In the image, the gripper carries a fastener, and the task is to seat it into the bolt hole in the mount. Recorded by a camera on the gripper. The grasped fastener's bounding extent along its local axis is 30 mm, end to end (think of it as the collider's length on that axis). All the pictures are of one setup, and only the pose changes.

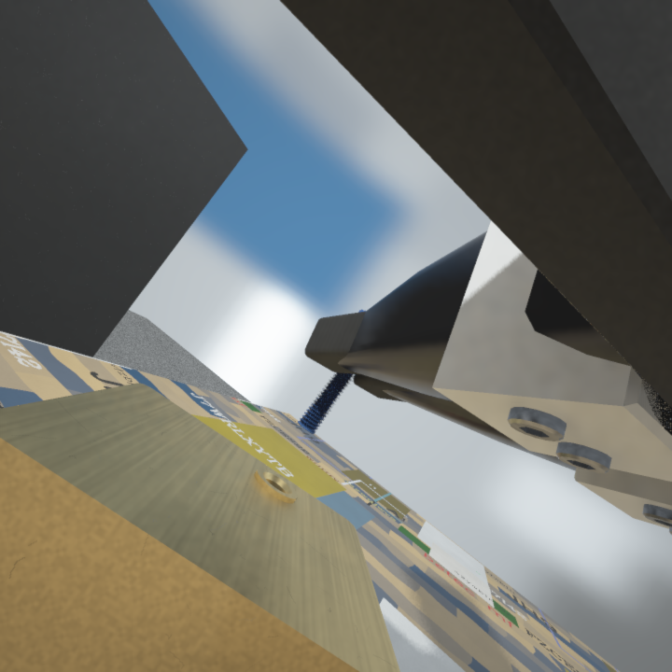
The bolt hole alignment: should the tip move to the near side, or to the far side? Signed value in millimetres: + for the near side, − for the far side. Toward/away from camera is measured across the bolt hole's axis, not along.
+5.8
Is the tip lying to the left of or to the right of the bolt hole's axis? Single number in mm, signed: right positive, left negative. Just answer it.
-1.7
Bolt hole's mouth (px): [277, 482]
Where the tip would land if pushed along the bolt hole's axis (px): [275, 472]
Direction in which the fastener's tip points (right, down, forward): [-0.59, 0.80, -0.10]

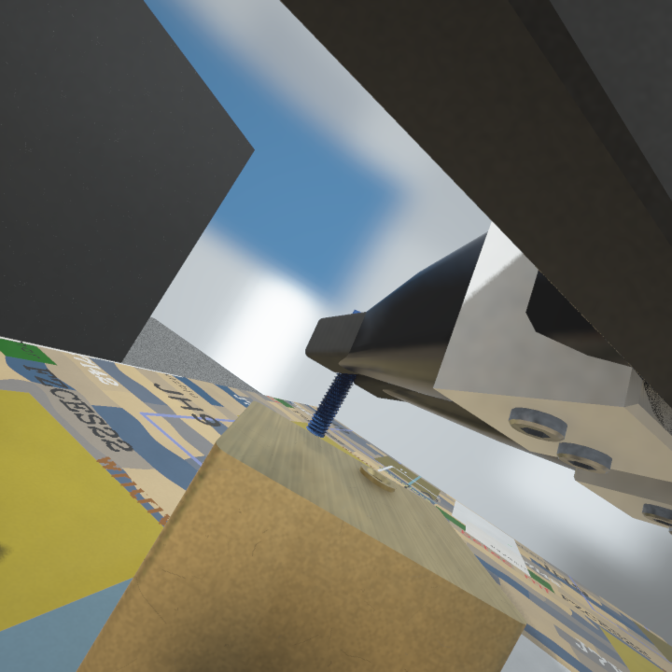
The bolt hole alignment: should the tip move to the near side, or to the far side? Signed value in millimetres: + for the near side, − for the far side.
-13.3
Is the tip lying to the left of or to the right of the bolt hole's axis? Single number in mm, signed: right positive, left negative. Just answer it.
-18.6
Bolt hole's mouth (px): [378, 476]
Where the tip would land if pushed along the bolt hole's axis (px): [308, 443]
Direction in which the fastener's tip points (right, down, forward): [-0.49, 0.87, 0.01]

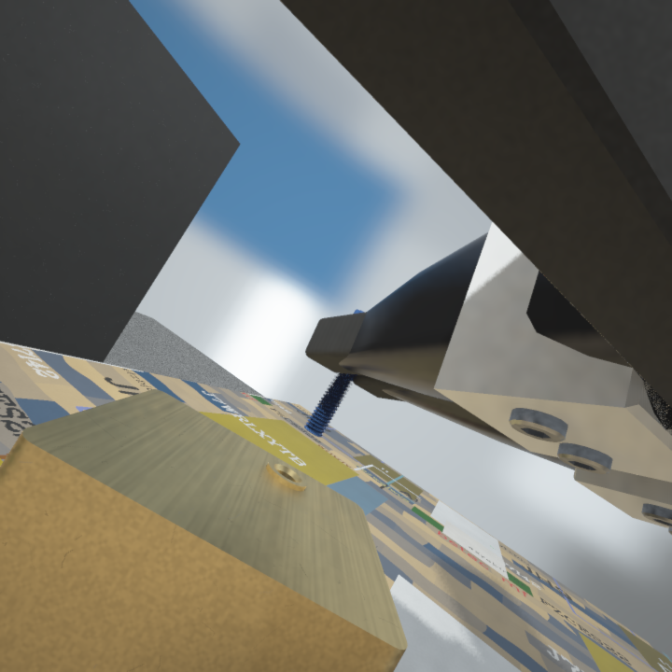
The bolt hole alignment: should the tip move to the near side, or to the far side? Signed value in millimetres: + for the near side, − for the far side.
0.0
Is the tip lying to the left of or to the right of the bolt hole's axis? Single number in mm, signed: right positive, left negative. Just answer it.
0.0
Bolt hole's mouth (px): [288, 473]
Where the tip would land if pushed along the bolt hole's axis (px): [288, 473]
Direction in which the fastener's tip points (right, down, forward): [-0.51, 0.86, -0.05]

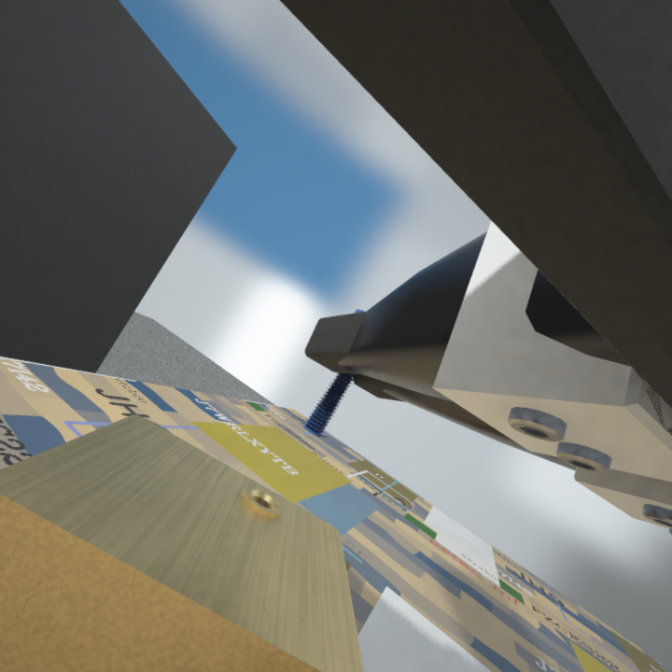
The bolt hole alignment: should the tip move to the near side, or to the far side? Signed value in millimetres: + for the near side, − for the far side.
-2.3
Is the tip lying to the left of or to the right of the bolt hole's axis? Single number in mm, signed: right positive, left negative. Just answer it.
+1.5
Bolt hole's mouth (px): [263, 499]
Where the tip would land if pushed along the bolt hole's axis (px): [267, 506]
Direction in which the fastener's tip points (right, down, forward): [-0.52, 0.85, -0.09]

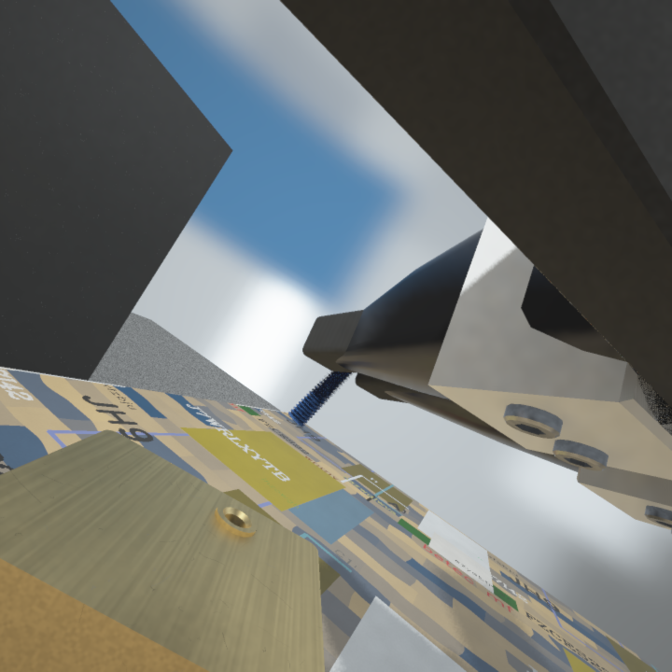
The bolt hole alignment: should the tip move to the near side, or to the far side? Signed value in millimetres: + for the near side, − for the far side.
+0.1
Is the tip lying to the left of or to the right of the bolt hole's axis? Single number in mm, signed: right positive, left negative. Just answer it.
-0.1
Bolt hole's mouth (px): [237, 517]
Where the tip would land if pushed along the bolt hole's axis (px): [237, 517]
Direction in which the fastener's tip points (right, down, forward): [-0.70, 0.71, -0.05]
